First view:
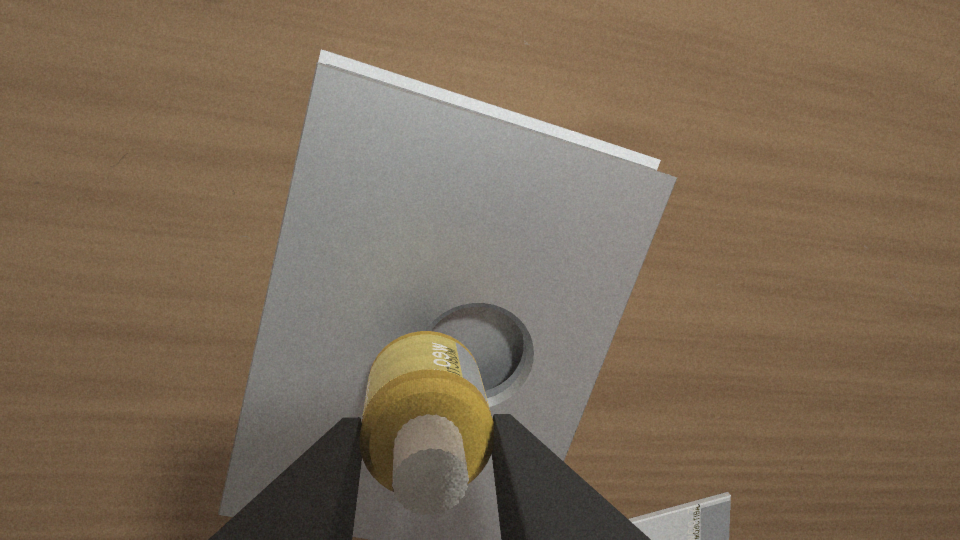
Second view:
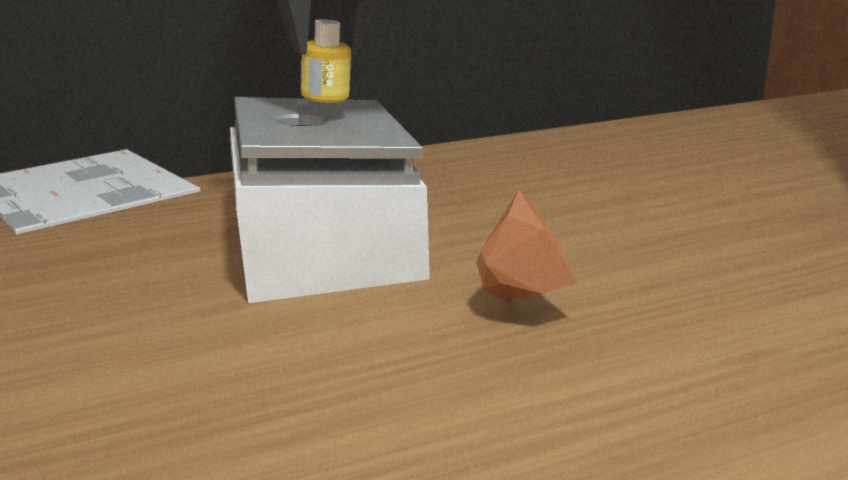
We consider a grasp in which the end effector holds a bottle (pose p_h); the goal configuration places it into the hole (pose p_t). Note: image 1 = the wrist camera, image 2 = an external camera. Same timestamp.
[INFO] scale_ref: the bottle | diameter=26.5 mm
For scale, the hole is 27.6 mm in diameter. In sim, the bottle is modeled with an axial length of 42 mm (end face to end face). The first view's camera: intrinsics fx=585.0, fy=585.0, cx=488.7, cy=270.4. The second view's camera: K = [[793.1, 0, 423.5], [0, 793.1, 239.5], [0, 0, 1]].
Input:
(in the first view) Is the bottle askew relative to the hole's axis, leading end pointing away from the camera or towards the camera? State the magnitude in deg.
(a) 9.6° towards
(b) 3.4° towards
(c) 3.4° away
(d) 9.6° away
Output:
c
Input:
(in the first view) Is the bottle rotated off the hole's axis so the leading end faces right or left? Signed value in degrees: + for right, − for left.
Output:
-1.4
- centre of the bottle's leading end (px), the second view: (324, 97)
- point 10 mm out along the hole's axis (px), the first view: (479, 375)
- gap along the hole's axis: 12.2 mm
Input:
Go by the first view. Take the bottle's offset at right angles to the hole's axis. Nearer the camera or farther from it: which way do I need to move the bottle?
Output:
Farther from it.
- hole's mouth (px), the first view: (476, 357)
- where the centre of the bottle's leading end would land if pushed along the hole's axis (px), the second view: (324, 119)
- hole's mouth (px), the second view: (301, 119)
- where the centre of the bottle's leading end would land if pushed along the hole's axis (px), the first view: (424, 357)
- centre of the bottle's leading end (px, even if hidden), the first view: (424, 379)
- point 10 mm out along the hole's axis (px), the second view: (301, 102)
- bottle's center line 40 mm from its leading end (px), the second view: (327, 24)
